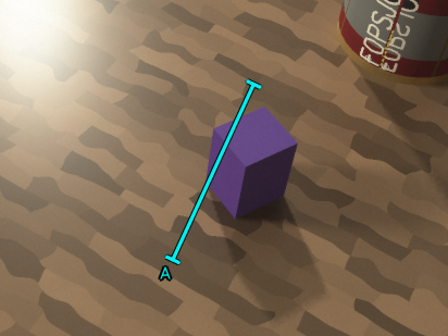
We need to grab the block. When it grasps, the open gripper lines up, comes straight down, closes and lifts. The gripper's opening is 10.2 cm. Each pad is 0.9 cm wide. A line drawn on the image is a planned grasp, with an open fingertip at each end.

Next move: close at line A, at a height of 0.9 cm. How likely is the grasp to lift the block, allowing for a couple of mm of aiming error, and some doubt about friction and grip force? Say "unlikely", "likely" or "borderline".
unlikely
